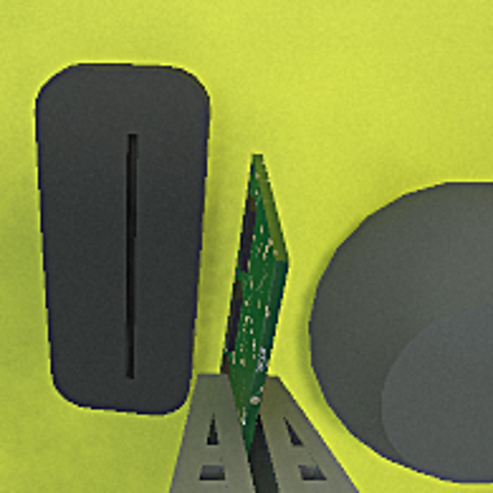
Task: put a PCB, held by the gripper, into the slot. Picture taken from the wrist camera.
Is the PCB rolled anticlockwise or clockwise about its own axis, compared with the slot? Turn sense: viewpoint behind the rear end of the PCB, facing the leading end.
Clockwise
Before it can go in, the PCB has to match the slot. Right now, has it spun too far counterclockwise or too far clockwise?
clockwise
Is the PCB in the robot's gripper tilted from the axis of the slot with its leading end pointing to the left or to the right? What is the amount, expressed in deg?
5° left
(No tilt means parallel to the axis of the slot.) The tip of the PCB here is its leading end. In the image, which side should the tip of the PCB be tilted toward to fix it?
Right
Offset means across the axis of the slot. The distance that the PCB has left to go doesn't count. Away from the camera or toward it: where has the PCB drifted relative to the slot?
Toward it
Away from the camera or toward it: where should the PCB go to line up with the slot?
Away from it
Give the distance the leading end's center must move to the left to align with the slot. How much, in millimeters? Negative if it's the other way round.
22.8
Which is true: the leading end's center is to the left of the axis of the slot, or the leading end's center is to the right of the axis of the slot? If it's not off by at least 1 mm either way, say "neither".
Right
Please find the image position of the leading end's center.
(230,331)
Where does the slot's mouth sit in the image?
(130,266)
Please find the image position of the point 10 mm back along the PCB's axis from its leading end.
(232,364)
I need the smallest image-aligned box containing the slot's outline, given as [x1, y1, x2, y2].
[125, 136, 137, 377]
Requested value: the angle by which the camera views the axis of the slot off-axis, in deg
28
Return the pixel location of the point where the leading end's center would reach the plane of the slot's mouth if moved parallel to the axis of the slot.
(240,233)
